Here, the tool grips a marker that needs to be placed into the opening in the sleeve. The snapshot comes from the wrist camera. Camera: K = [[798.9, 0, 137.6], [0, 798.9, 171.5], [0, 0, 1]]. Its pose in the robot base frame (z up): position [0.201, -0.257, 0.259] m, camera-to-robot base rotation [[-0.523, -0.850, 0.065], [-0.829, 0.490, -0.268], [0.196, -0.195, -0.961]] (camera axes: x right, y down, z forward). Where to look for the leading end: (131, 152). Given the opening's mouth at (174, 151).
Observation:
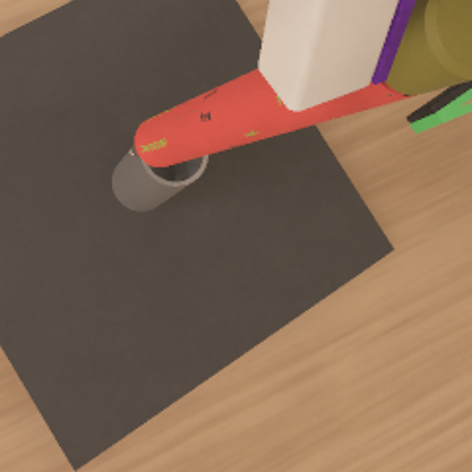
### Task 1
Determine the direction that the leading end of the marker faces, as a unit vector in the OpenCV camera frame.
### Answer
[-0.33, 0.10, 0.94]
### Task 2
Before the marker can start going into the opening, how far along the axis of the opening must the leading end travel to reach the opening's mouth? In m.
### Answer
0.006 m
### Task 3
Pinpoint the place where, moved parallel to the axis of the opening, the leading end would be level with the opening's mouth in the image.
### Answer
(127, 157)
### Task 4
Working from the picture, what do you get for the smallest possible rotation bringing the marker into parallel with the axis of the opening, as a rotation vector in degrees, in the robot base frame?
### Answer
[-4, 9, 0]
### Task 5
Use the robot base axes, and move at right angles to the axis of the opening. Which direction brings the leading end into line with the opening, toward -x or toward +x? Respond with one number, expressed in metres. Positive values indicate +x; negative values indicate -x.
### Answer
-0.006
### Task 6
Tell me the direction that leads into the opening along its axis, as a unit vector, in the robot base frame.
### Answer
[0.00, 0.00, -1.00]
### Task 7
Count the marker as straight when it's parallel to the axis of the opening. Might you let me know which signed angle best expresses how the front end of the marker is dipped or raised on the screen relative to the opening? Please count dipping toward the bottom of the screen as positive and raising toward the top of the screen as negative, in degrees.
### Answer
-5°
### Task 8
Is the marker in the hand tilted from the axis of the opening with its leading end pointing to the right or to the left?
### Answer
left
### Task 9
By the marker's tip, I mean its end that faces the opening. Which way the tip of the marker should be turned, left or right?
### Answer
It should be turned to the right.
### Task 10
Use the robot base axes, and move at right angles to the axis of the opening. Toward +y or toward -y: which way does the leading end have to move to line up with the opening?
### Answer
-y
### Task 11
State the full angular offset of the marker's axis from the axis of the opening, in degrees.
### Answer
10 deg
